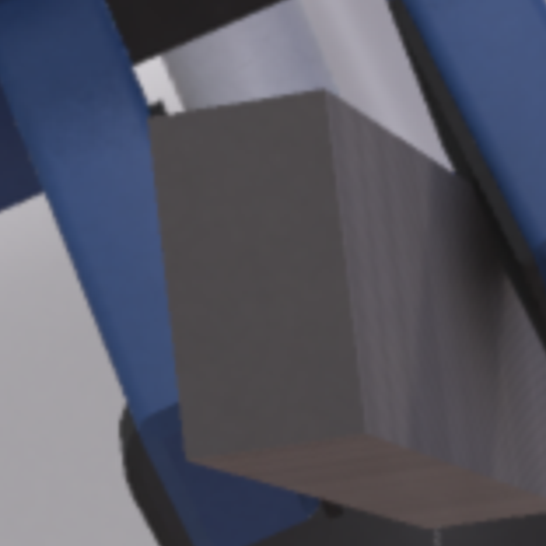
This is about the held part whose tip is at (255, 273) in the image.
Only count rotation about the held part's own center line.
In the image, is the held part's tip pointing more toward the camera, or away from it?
toward
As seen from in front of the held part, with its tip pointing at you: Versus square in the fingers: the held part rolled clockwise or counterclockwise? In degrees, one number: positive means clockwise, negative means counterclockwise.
17
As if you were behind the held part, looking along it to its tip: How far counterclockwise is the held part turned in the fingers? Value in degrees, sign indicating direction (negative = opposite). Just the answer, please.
17
